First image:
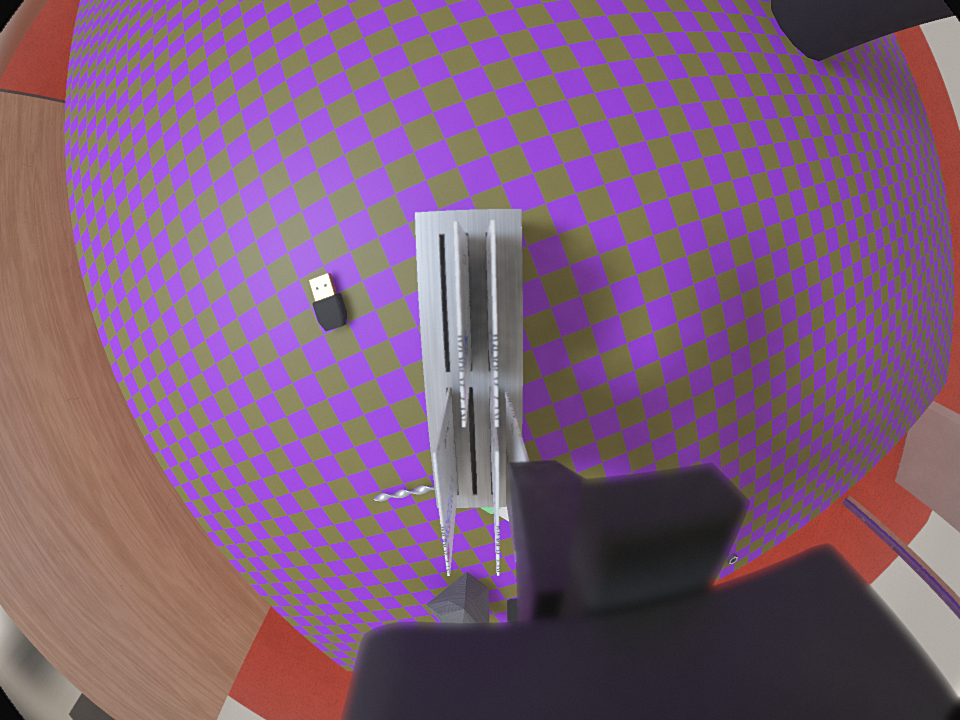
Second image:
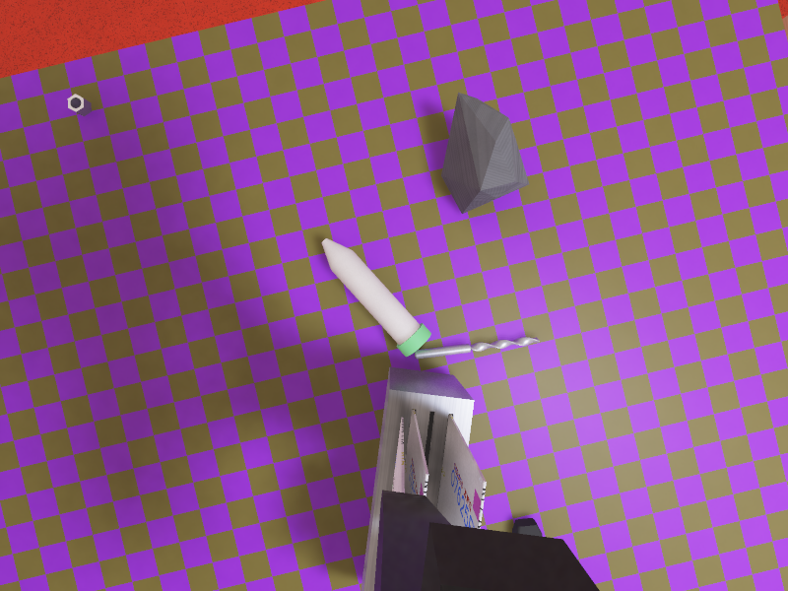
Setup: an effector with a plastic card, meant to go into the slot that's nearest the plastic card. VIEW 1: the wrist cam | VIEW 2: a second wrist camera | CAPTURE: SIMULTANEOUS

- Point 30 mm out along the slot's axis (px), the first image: [471, 485]
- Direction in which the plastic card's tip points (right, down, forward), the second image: [0.04, 0.00, 1.00]
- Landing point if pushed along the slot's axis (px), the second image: [394, 467]
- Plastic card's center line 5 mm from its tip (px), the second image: [394, 483]
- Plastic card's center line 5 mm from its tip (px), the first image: [508, 457]
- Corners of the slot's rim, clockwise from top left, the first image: [467, 388], [472, 388], [477, 494], [472, 494]
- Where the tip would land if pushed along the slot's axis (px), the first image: [505, 442]

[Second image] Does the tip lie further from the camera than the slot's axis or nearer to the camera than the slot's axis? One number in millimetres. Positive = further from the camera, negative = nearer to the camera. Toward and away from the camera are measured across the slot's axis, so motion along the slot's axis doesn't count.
-2.7

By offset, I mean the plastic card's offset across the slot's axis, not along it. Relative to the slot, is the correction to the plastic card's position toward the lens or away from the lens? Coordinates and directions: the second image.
Away from the lens
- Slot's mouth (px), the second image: [425, 469]
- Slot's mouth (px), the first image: [472, 445]
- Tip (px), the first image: [506, 451]
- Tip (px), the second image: [394, 476]

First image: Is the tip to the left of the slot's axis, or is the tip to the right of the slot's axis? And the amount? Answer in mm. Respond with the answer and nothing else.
14.6 mm right

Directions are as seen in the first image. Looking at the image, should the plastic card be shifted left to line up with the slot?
Yes
